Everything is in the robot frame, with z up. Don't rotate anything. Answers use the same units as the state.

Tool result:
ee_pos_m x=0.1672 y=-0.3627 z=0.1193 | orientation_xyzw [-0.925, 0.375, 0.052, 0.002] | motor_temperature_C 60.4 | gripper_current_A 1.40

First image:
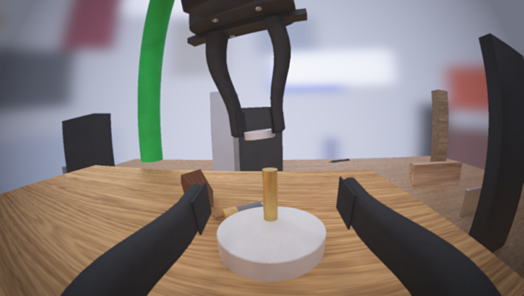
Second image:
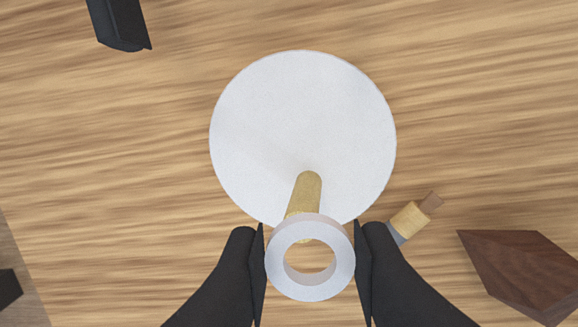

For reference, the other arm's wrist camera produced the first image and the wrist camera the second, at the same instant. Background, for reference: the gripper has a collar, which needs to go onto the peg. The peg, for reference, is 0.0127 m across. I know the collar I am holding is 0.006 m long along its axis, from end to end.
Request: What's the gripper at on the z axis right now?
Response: 0.1193

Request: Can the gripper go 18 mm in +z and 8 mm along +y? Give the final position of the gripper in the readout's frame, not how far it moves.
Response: x=0.1672 y=-0.3547 z=0.1373
